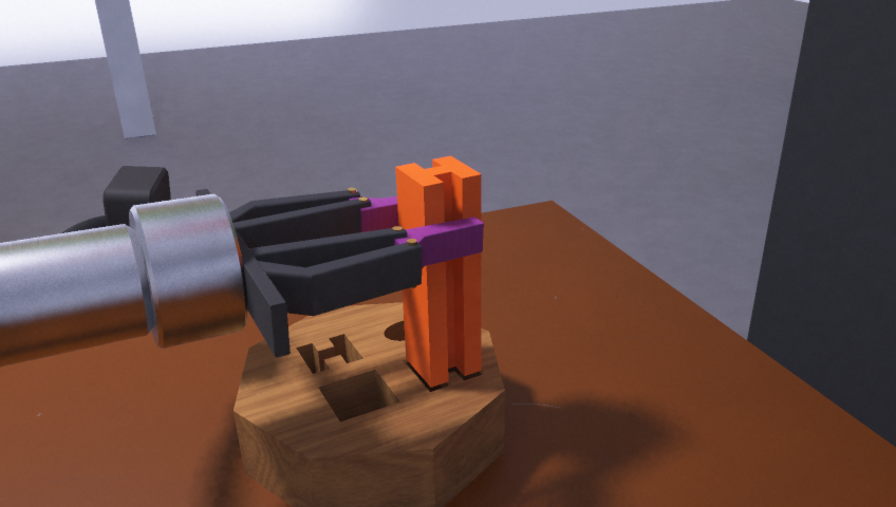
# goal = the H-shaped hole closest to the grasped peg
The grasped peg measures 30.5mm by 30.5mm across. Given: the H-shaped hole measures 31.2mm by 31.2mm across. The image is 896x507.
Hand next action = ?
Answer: It's lined up and straight, so push it straight in.
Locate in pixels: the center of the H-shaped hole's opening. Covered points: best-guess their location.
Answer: (443, 367)
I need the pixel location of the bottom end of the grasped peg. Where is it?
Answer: (443, 364)
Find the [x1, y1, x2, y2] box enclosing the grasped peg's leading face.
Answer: [408, 343, 478, 387]
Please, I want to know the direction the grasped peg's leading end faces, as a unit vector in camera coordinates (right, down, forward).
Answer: [0.02, 0.89, 0.45]
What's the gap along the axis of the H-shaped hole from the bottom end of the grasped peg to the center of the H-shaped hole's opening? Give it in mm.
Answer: 1.8 mm
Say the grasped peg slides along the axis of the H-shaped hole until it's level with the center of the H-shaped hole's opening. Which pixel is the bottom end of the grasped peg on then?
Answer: (443, 367)
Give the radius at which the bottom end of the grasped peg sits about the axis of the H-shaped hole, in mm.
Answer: 0.1
